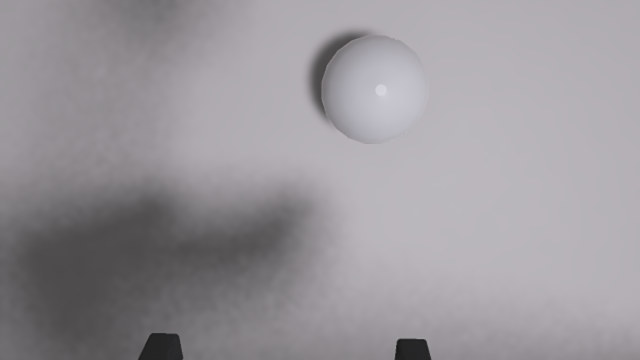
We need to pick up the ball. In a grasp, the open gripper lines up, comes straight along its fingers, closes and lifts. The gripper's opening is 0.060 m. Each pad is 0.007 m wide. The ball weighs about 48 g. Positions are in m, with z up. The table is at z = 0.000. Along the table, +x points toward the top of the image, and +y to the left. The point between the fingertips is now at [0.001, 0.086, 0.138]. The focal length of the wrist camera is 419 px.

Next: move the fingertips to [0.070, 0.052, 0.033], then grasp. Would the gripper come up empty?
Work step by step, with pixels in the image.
Open fingertips: [313, 97] and [435, 98]
Their height above the table: 0.033 m
Way in: clear.
The fingers overlap it by 0.020 m from their tips.
Width at the pads: 0.050 m
Once gripped, the pads press on it about 10° from head-on.
Weight: about 48 g
Center of mass: [374, 90]
The pads can hold that.
Answer: No.

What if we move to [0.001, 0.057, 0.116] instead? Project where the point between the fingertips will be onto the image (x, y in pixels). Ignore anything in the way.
[380, 309]

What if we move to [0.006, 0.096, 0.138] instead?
[249, 332]
